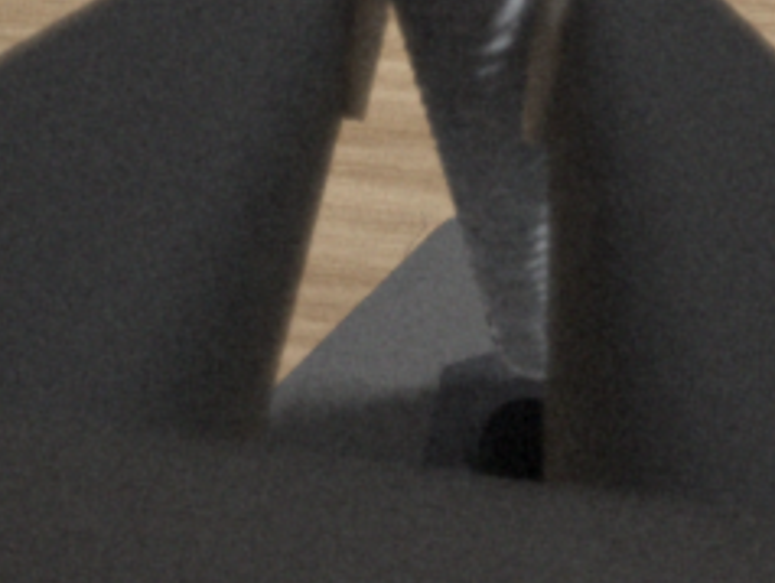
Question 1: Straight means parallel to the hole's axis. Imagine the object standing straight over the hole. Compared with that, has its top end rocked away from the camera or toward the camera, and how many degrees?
Away from the camera, 3 degrees.
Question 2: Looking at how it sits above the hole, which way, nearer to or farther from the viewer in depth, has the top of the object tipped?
Away from the viewer
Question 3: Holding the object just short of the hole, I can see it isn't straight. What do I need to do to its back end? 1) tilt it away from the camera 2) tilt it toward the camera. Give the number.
2
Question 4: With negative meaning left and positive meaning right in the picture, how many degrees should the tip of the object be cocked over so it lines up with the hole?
-9°
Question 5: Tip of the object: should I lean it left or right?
Left.
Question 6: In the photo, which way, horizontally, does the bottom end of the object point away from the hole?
Right
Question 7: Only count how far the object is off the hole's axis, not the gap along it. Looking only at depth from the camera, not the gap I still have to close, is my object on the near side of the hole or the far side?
It's on the far side.
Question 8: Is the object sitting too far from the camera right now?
Yes
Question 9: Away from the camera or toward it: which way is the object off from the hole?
away
